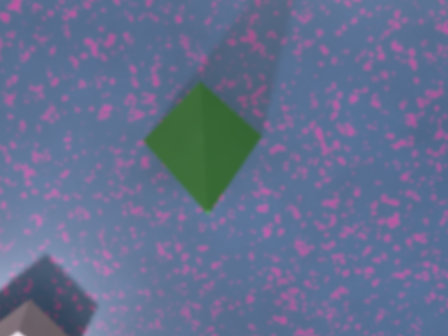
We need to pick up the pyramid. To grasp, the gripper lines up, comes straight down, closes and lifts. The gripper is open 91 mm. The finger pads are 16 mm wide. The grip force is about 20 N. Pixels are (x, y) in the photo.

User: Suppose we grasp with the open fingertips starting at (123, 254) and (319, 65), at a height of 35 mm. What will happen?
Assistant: It's held firmly, and lifts cleanly.
